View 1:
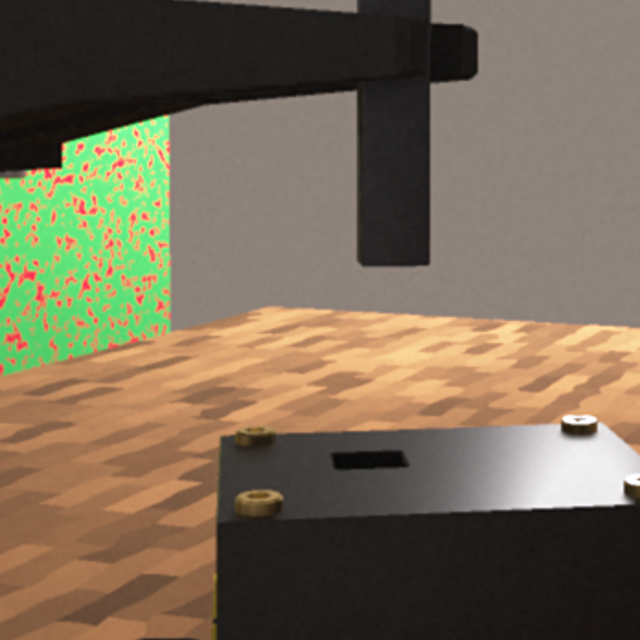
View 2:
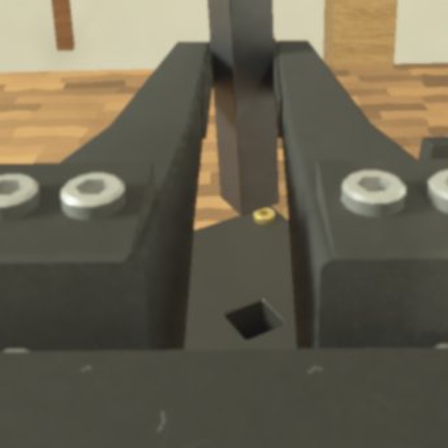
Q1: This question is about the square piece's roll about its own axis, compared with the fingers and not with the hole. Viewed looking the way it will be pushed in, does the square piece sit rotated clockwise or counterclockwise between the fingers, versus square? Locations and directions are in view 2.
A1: counterclockwise
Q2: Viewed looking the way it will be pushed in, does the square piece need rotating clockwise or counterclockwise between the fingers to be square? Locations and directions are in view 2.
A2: clockwise
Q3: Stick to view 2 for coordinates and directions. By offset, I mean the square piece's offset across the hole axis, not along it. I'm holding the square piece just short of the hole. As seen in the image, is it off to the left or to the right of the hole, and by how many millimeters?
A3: To the left, 0.6 mm
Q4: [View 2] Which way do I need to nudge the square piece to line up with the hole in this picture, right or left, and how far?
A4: Right, 0.6 mm
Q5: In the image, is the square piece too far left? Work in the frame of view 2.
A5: Yes
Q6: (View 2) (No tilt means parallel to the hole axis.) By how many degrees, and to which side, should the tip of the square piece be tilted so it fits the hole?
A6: 1.7° to the left
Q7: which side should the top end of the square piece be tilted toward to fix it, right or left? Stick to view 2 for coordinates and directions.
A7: right
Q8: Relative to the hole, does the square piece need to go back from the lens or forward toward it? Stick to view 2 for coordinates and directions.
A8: Forward toward the lens, 3.4 mm.
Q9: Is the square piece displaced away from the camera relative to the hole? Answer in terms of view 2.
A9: Yes
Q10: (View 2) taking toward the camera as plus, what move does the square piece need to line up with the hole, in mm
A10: +3.4 mm
